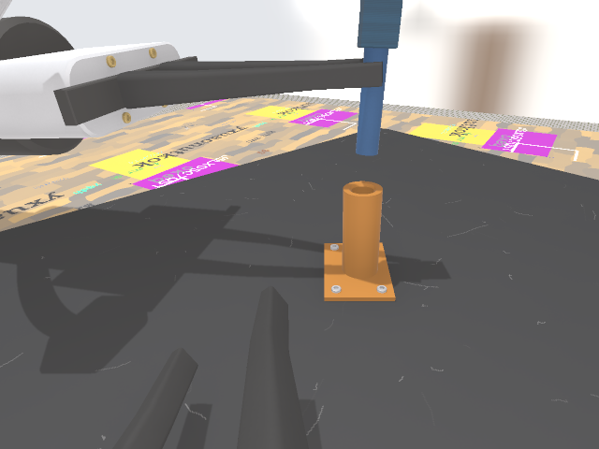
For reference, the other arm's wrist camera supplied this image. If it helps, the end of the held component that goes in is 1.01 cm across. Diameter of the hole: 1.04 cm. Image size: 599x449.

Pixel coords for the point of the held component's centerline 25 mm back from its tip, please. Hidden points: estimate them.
(372, 95)

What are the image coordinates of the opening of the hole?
(362, 188)

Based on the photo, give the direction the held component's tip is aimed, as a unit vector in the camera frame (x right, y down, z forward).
[-0.03, 0.91, 0.40]

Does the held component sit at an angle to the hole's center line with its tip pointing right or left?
left

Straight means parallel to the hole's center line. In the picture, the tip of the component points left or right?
left

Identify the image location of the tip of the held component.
(366, 153)

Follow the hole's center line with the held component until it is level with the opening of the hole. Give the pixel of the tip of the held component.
(365, 180)

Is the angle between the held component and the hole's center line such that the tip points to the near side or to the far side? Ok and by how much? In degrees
5.4 degrees to the near side

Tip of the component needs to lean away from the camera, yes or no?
Yes

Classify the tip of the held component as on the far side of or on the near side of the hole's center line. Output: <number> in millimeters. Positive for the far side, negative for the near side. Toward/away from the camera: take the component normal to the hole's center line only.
9.4

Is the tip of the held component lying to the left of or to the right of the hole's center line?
right

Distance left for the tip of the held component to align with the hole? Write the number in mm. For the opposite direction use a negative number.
1.1

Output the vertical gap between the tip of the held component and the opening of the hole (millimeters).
13.5

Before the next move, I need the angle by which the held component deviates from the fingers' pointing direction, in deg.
95.2

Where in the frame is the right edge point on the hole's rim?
(374, 188)

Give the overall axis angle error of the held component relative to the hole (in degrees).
6.2
